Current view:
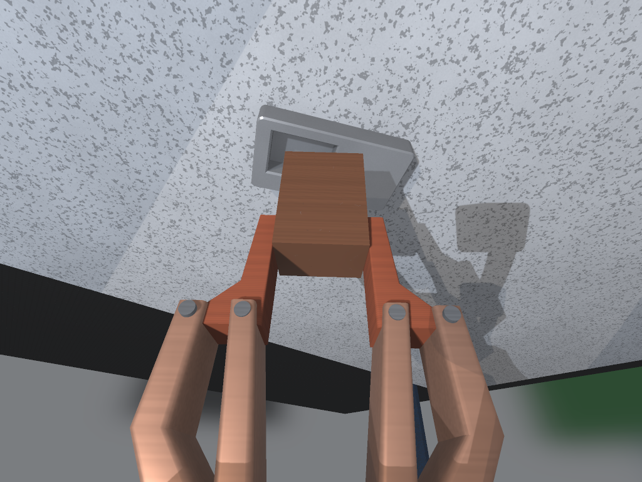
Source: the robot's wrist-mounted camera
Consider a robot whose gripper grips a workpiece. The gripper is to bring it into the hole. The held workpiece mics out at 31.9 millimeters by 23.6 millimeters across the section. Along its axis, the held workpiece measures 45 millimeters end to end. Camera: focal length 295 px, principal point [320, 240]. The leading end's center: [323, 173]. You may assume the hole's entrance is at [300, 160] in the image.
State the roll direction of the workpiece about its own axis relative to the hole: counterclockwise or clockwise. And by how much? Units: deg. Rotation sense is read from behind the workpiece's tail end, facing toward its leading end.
counterclockwise, 13°
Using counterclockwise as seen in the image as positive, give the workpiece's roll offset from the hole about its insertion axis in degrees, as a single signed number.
13
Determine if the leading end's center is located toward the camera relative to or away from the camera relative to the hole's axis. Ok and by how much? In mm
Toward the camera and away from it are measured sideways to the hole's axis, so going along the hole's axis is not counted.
toward, 16 mm
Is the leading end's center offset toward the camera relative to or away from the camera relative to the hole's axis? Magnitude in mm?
toward, 16 mm
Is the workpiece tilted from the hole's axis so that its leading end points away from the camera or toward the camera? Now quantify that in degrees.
toward, 5°
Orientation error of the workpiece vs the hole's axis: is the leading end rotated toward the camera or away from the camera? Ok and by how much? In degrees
toward, 5°
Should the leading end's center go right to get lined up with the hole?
no
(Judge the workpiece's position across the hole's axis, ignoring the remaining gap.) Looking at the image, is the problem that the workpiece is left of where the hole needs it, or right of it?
It's right of it.
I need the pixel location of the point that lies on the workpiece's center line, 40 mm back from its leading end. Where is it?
[320, 250]
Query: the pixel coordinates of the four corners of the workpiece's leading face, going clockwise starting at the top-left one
[285, 151], [363, 153], [356, 193], [289, 191]
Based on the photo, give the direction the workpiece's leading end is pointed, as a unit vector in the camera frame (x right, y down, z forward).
[0.03, -0.83, 0.55]
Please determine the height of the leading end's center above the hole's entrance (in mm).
30 mm
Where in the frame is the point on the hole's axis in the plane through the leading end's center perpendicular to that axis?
[297, 198]
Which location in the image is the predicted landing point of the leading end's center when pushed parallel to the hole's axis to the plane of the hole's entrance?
[324, 135]
